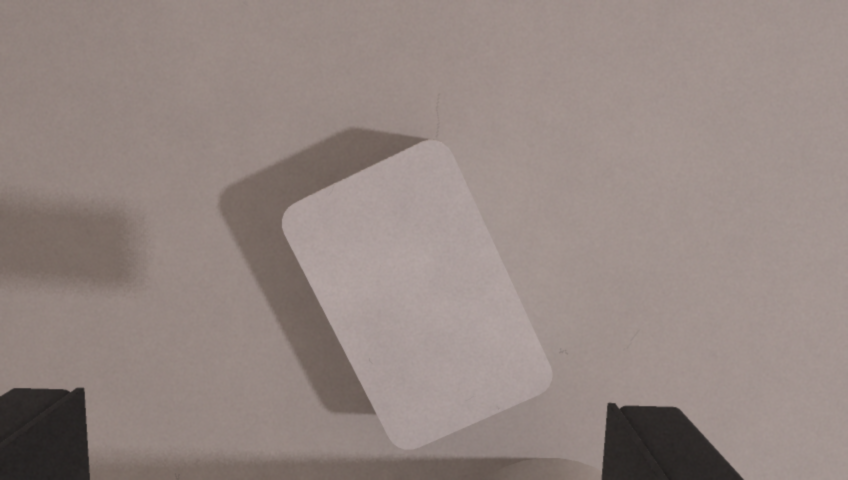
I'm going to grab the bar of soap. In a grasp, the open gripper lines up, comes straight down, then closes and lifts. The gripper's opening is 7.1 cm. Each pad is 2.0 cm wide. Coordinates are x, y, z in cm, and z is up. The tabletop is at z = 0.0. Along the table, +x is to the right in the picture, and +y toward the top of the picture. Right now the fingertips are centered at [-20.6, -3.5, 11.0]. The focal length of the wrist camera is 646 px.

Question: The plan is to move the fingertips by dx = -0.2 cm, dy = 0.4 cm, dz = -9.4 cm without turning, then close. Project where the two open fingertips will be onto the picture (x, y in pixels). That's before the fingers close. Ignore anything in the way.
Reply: [252, 277] and [504, 284]

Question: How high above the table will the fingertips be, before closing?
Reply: 1.6 cm

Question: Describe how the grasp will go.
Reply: A finger hits the bar of soap on the way in.

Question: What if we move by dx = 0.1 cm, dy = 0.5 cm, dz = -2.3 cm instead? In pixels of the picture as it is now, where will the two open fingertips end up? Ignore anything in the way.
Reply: [160, 364] and [569, 376]

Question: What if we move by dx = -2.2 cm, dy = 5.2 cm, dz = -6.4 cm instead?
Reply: [120, 96] and [438, 105]
